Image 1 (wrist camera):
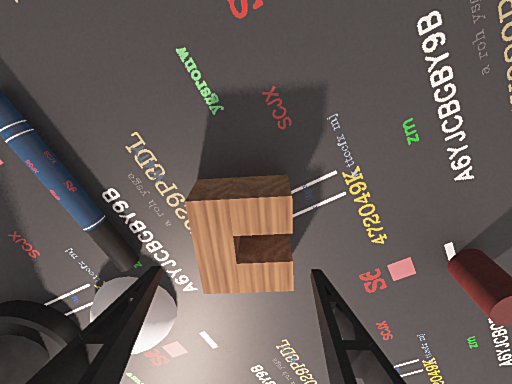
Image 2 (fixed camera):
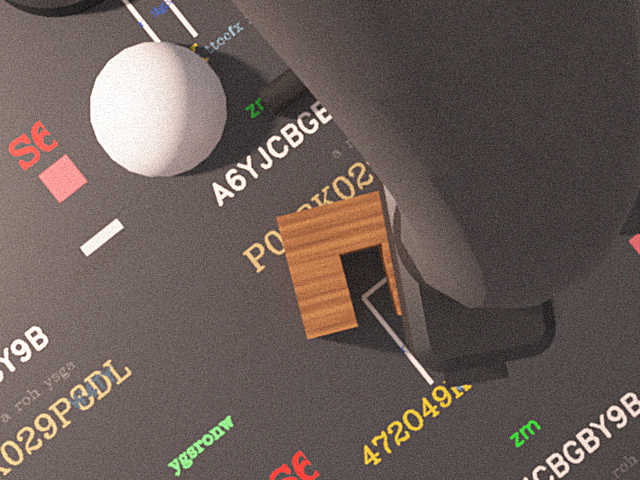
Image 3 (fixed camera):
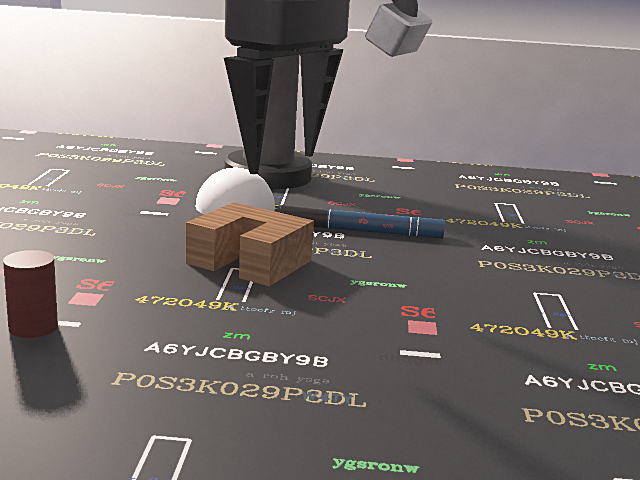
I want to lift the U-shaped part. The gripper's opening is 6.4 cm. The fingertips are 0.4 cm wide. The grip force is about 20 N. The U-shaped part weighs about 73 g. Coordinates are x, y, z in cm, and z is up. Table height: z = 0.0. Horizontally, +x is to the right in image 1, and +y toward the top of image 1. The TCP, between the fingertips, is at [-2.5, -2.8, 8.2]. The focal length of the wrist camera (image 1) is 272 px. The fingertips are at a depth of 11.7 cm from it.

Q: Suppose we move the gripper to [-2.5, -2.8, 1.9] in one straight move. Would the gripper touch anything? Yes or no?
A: Yes
